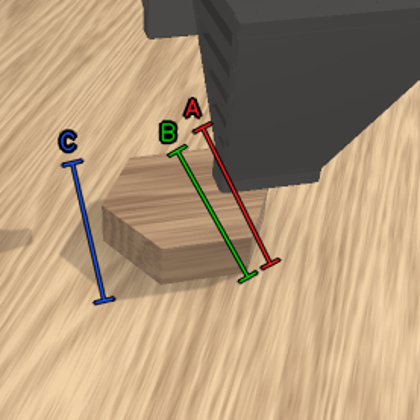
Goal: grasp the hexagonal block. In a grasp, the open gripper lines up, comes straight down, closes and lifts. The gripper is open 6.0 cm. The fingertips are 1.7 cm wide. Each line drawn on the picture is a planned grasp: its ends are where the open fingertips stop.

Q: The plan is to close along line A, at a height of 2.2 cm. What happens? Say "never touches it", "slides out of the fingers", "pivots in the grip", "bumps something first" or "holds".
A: never touches it
